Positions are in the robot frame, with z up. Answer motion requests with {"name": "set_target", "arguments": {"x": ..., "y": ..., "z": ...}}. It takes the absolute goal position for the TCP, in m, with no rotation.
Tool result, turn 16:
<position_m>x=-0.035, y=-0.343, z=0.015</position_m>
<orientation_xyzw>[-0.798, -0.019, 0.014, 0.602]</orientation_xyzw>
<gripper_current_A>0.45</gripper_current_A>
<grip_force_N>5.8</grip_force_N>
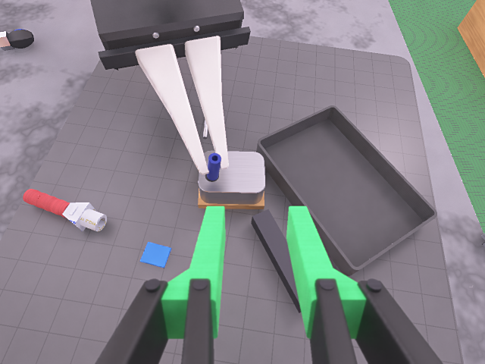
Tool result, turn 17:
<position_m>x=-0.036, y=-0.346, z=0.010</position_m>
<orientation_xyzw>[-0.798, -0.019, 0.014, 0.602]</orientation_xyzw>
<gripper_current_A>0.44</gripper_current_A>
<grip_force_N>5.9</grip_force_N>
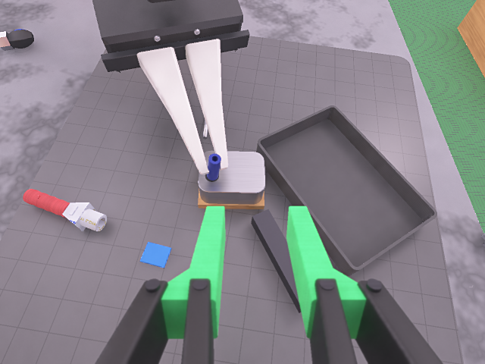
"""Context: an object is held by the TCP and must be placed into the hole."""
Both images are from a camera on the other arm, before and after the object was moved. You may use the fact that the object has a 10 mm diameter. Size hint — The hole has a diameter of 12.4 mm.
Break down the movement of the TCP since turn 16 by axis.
x=-0.001, y=-0.003, z=-0.005
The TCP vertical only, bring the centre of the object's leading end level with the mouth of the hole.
{"name": "set_target", "arguments": {"x": -0.036, "y": -0.346, "z": 0.004}}
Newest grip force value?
5.9 N
